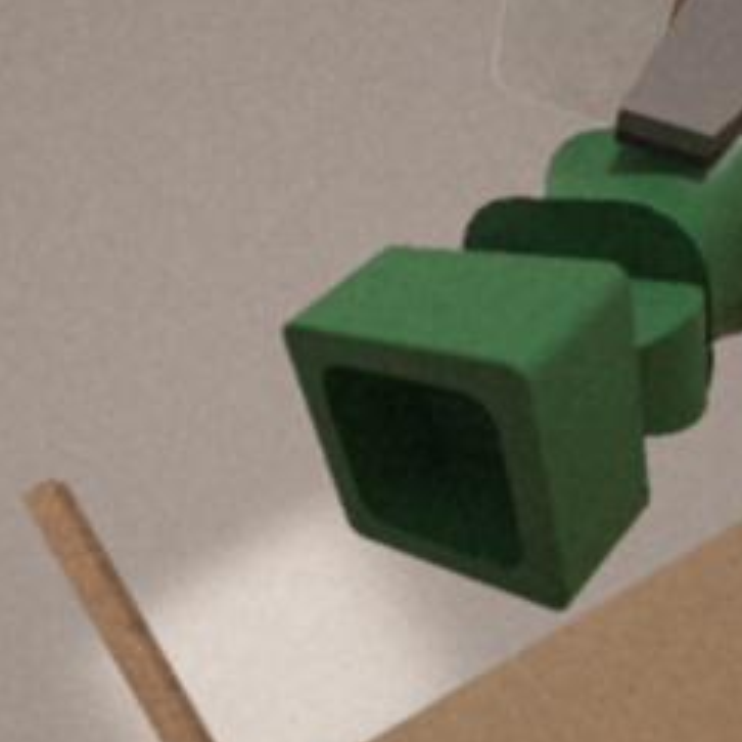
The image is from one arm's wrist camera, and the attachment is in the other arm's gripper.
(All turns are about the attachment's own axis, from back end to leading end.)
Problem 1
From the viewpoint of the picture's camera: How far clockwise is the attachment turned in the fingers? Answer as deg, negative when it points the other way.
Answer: -19

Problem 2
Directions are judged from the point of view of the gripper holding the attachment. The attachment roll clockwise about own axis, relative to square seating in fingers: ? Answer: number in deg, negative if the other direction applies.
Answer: 19
